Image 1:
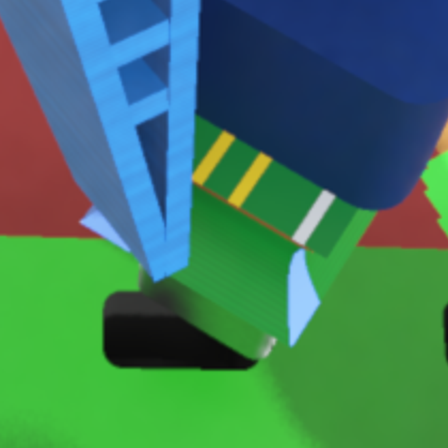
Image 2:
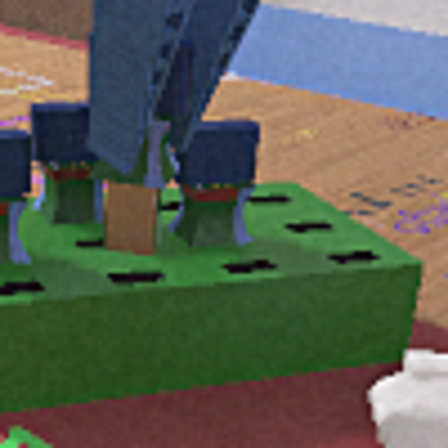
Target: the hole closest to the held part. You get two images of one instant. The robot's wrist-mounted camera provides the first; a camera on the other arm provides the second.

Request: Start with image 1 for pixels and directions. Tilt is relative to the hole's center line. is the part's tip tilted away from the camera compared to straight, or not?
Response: no
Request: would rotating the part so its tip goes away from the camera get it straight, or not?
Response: yes
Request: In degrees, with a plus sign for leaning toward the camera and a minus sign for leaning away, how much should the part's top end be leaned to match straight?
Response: +3°
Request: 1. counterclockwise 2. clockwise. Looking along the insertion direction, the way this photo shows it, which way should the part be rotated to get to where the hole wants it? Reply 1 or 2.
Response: 1
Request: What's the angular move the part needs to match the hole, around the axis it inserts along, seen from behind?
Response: 32 degrees counterclockwise
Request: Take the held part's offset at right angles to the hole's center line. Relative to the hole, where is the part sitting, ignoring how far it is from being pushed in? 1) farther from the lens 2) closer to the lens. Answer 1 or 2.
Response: 1
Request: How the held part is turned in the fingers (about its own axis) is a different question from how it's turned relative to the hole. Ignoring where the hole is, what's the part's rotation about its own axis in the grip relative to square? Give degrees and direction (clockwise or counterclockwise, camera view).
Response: 27° counterclockwise
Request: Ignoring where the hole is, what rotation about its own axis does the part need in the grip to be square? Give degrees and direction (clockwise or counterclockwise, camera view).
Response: 27° clockwise
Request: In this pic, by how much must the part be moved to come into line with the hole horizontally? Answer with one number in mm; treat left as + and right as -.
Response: +2.0 mm
